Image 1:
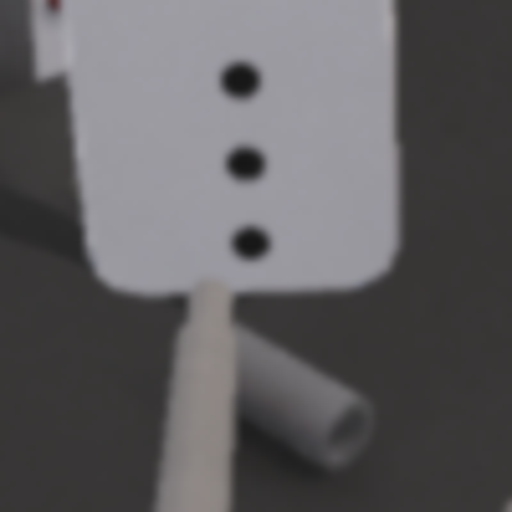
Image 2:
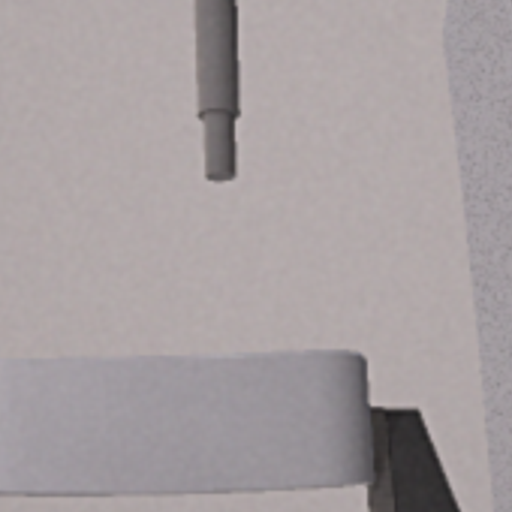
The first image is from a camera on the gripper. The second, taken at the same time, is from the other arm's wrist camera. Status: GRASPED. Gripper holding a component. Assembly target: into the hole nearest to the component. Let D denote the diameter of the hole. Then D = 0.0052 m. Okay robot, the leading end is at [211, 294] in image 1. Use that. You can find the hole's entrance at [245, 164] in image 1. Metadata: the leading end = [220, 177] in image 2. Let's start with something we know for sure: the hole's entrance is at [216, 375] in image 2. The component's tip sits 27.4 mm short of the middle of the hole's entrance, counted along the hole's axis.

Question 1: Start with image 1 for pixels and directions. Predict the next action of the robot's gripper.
Move the component 3 mm right and 2 mm closer to the camera. Then push it straight in.
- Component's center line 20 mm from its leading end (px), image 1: [202, 400]
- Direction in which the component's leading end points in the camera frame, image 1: [-0.02, -0.46, 0.89]
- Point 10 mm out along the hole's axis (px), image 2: [213, 303]
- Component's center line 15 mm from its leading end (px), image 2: [217, 79]
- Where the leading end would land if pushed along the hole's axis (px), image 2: [228, 371]
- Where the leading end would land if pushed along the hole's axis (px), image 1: [222, 177]
